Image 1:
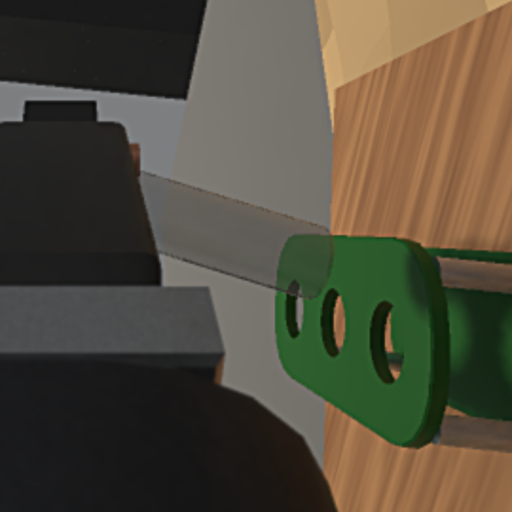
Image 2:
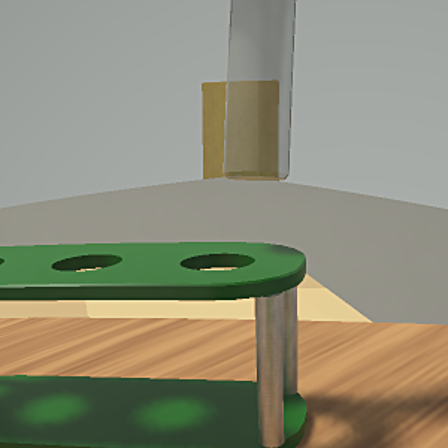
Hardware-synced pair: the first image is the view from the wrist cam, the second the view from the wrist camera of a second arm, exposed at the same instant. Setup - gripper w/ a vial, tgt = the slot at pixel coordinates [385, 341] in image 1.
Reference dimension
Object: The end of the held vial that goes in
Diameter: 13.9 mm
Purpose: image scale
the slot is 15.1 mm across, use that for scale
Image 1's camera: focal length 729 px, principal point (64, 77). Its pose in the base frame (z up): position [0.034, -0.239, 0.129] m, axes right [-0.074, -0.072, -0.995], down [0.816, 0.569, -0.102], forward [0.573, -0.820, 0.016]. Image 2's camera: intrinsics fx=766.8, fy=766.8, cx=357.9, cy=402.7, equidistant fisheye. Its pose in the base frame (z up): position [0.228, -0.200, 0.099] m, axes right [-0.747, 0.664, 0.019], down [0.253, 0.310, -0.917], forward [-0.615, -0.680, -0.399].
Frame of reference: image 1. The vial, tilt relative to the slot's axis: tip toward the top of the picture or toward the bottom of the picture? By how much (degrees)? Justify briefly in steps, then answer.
Tip at (320, 264)
30 mm back along its center line: (166, 216)
If it were straight, that would be at (160, 247)
The difference has a component of 30.8 px toward the top of the picture
At about 5.39 px/mm, that's 30.8 / 5.39 = 5.7 mm
Its back end leans asin(5.7 / 30) = 11° that way, so its tip points toward the bottom of the picture
Answer: down, 11 degrees
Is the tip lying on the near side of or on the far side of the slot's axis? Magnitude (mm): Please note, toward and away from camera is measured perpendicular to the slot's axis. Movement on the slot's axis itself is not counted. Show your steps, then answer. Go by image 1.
Image 1: tip at (320, 264), slot at (385, 341)
Image 2: tip at (256, 178), slot at (217, 261)
Let g be the gap along the axis, d the offset away from image 1's camera, and s the offset downward in image 1
s ≈ -12.8 mm
In image 1 it looks 11.0 mm out along the axis: 0.92 g + 0.4 d + 0.02 s = 11.0
In image 2 it looks 8.6 mm across the axis (right is positive): -0.99 d - 0.16 s = 8.6
Solving: g = 15.1 mm, d = -6.6 mm
Answer: near side, 6.6 mm
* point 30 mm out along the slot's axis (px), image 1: (229, 324)
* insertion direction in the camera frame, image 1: [0.99, 0.10, -0.02]
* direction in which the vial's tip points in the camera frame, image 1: [0.96, 0.29, -0.05]
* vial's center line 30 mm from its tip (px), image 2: (261, 41)
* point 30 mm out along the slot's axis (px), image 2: (214, 111)
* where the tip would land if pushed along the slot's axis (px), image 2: (257, 247)
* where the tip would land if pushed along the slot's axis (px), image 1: (400, 272)
